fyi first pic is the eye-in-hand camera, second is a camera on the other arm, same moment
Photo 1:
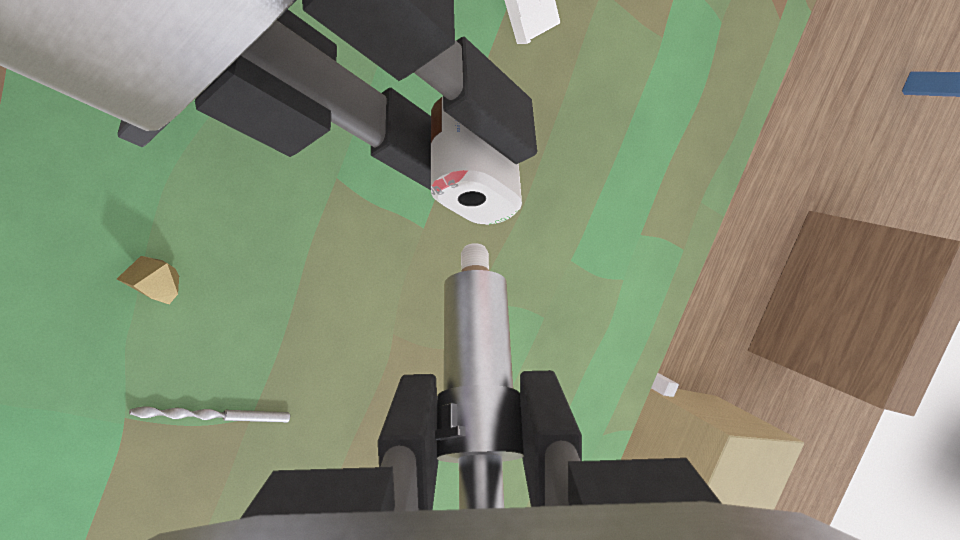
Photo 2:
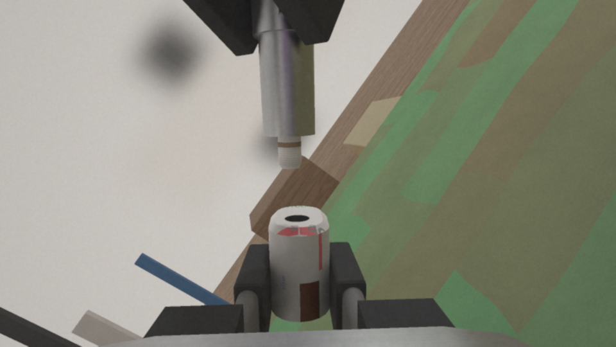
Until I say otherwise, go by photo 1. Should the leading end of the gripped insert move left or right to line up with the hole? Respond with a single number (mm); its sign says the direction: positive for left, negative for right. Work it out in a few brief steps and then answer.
Tip at [474, 248], hole at [471, 199]
Gap along the axis ≈ 15.3 mm
Pushed straight in, it lands at [472, 194]
Its miss has a component of 0.8 px right
Scale that way ≈ 3.98 px/mm
Offset = 0.8 / 3.98 = 0.2 mm
Answer: 0.2

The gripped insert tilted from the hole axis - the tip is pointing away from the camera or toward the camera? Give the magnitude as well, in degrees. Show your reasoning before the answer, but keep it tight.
If it were straight, the gripped insert would be seen about 63° from end-on
It's seen about 62° from end-on
Its rear end leans 63 - 62 = 1° toward the camera, so its tip points away from the camera
Answer: away, 1°

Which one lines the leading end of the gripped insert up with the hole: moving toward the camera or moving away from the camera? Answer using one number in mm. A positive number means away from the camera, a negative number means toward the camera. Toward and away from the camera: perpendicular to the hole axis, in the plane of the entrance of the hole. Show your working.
Photo 1: tip at [474, 248], hole at [471, 199]
Photo 2: tip at [290, 167], hole at [297, 218]
Let g be the gap along the axis, d the offset away from photo 1's camera, and s the offset to the right in photo 1
s ≈ 0.2 mm
In photo 1 it looks 11.7 mm out along the axis: 0.84 g + 0.54 d = 11.7
In photo 2 it looks -1.6 mm across the axis (right is positive): 0.63 d - 0.78 s = -1.6
Solving: g = 15.4 mm, d = -2.3 mm
Answer: 2.3
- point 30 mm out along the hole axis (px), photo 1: [475, 309]
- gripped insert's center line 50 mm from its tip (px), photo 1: [480, 471]
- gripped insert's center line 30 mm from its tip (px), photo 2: [286, 56]
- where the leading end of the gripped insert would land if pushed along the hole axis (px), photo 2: [291, 220]
